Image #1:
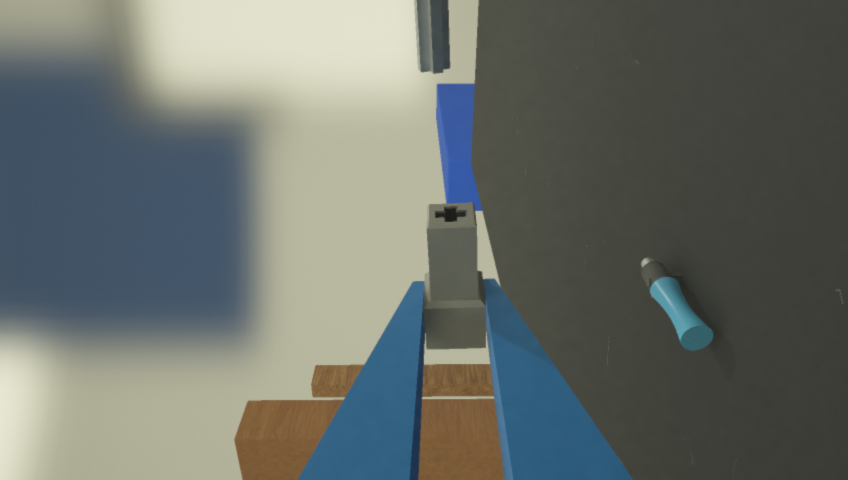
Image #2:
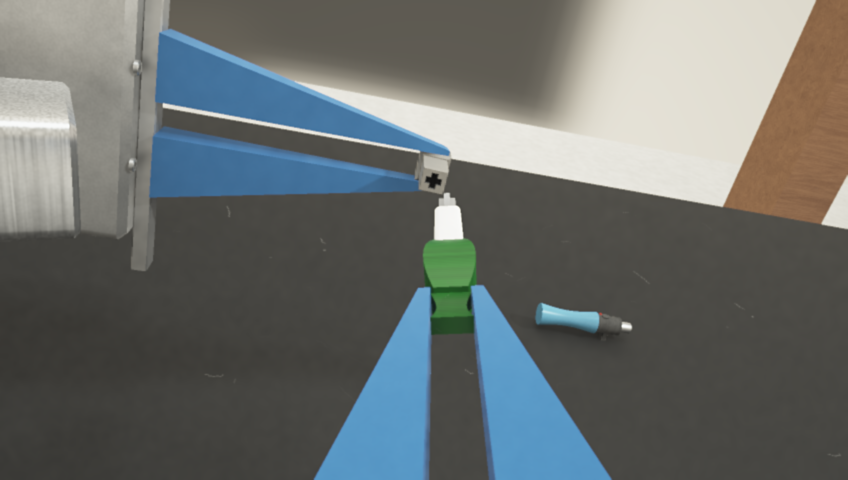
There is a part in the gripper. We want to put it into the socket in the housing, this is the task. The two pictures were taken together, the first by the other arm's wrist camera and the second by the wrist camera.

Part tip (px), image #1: (434, 69)
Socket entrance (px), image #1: (451, 213)
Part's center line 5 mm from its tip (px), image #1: (432, 39)
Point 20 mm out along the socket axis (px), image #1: (447, 110)
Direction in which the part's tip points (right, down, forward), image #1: [0.05, 0.84, 0.54]
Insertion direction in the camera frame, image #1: [0.06, 0.85, 0.52]
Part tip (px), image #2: (447, 200)
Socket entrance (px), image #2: (433, 181)
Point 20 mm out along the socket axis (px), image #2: (434, 198)
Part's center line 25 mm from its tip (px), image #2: (448, 228)
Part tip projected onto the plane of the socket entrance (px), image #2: (444, 178)
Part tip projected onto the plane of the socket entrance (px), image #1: (440, 204)
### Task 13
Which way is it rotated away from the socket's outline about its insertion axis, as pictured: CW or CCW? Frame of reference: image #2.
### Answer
CCW
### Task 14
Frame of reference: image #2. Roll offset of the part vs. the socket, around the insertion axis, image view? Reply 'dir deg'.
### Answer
ccw 16
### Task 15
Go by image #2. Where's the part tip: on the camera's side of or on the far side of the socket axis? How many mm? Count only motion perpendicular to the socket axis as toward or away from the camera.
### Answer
0.7 mm to the camera's side
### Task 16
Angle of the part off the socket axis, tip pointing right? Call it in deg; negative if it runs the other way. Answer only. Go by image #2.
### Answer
1
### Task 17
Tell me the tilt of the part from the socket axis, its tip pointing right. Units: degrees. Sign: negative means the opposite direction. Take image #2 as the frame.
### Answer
1
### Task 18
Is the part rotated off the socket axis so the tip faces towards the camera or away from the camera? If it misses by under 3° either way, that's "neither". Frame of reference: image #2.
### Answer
neither
